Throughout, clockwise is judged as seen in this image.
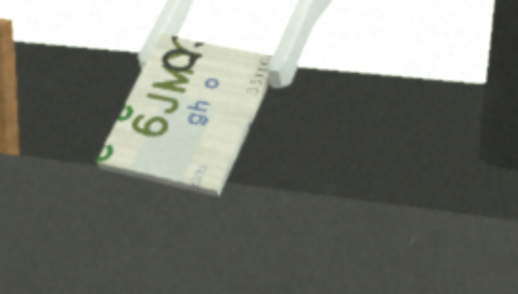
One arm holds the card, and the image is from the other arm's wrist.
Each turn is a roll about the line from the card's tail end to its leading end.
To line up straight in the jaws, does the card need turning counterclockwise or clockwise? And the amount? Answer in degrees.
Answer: 6 degrees counterclockwise
